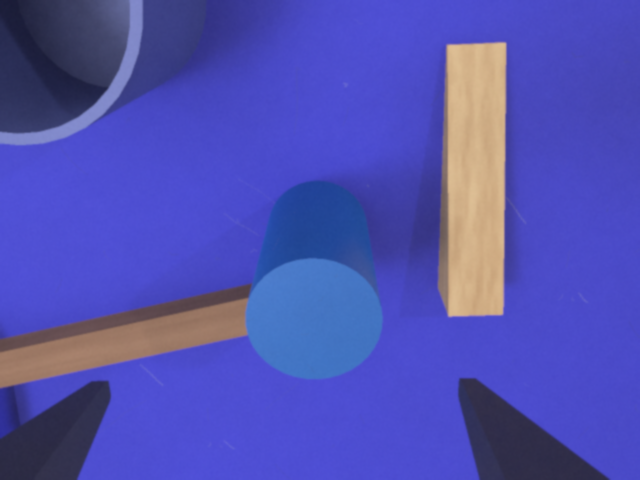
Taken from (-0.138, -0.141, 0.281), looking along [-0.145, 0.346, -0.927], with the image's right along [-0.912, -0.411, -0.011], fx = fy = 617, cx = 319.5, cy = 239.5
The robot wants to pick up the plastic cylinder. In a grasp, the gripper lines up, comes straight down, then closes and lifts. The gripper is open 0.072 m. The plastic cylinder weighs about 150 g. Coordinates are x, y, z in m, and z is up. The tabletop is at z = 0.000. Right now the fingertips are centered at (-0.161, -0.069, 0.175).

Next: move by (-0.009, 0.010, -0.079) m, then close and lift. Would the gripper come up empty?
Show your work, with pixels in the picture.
Open fingertips: (204, 279) and (420, 276)
Their height above the table: 0.096 m
Way in: clear.
Between the pads: nothing. They close 0.005 m short of it.
Answer: Yes
